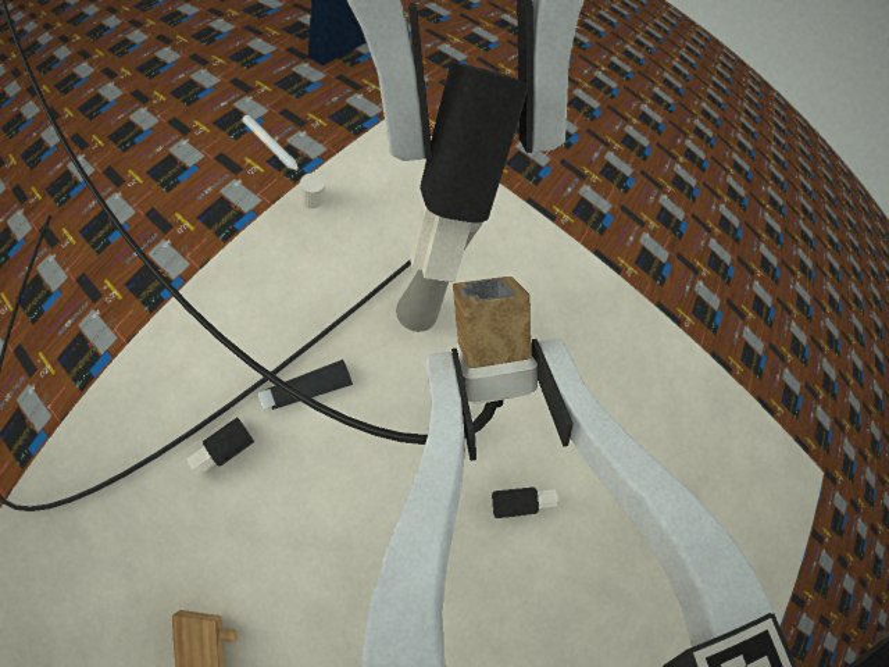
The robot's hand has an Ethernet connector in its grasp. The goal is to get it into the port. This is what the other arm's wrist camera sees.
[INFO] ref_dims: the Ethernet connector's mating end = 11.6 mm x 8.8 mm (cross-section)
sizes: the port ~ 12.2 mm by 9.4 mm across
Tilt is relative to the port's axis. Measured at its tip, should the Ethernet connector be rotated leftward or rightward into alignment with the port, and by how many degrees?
Rightward, 19°

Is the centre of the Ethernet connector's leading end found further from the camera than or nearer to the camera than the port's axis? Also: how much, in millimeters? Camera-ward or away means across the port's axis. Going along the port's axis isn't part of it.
nearer, 7 mm

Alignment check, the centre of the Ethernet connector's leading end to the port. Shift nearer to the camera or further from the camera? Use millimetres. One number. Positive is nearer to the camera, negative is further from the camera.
-7

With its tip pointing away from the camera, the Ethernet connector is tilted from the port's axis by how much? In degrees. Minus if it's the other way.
12

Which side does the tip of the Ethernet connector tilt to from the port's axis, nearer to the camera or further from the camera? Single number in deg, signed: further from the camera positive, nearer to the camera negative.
12

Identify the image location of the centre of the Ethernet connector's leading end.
(435, 267)

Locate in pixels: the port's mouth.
(489, 289)

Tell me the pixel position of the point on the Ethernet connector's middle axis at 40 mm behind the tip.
(484, 85)

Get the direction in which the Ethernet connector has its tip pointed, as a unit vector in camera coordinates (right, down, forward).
[-0.24, 0.78, 0.57]

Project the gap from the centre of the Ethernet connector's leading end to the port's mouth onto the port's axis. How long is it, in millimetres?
8 mm

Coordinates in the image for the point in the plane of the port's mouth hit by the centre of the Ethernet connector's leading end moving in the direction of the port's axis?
(439, 303)
